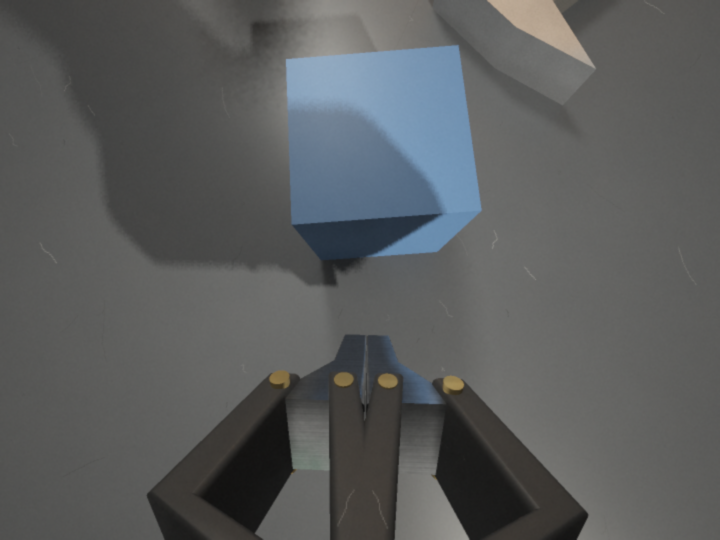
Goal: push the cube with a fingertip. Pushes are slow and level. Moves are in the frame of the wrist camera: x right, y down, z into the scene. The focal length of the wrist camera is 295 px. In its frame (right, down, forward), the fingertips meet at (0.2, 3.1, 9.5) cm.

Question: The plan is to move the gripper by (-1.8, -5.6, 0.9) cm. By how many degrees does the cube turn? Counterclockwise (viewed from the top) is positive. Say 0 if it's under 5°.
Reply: -28

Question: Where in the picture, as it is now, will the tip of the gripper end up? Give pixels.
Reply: (313, 199)

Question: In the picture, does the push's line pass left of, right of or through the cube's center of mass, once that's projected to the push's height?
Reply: Left of it
